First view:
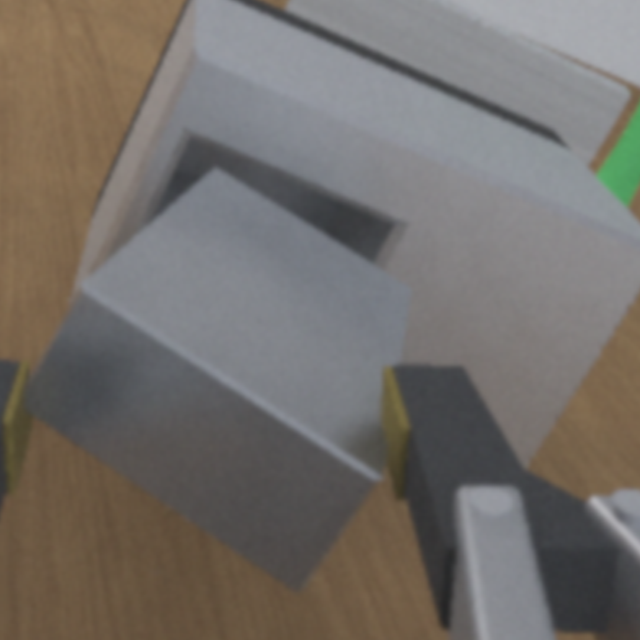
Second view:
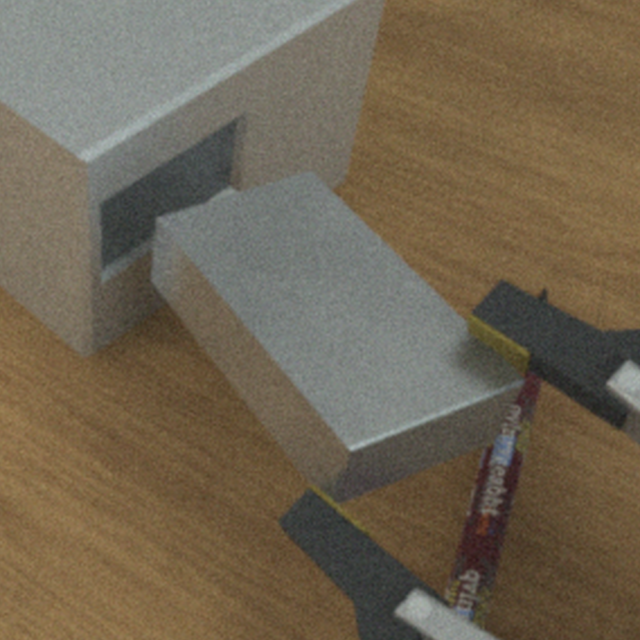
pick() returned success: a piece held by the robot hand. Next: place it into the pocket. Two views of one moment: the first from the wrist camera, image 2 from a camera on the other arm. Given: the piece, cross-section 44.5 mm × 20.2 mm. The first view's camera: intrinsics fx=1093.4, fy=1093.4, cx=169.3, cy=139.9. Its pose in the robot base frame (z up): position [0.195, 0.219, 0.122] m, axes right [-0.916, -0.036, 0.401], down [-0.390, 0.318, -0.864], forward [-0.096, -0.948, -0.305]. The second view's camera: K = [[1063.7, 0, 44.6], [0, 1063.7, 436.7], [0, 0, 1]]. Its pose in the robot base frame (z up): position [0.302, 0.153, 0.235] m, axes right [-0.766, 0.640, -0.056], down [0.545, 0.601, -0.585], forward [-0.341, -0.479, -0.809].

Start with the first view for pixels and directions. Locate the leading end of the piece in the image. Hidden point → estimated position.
(286, 267)
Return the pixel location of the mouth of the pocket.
(269, 232)
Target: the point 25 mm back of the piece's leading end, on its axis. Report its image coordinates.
(265, 306)
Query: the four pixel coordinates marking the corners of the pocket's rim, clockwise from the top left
(189, 139), (396, 228), (346, 319), (144, 235)
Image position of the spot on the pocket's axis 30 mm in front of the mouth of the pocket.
(277, 295)
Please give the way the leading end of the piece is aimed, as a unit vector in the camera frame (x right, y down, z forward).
[0.25, -0.16, 0.95]
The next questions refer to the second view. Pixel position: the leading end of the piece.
(228, 224)
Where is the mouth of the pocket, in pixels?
(174, 197)
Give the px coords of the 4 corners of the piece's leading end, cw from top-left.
(157, 217), (306, 172), (294, 230), (152, 276)
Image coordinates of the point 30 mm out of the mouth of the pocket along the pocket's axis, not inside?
(257, 256)
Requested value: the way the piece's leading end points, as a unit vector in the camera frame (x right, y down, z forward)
[-0.41, -0.69, 0.59]
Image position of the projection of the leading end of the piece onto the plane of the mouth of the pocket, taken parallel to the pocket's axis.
(180, 190)
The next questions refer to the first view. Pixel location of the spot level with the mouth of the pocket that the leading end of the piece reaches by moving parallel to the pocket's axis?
(281, 232)
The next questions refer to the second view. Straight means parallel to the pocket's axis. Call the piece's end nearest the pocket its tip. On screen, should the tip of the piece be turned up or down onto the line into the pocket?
down
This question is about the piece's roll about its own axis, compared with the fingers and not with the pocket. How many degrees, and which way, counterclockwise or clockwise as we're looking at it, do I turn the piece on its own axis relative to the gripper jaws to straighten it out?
29 degrees counterclockwise
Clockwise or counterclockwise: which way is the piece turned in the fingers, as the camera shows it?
clockwise
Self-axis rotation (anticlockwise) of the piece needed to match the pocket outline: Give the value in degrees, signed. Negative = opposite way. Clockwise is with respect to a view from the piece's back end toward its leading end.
4
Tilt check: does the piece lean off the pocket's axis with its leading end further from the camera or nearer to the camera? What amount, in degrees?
12° further
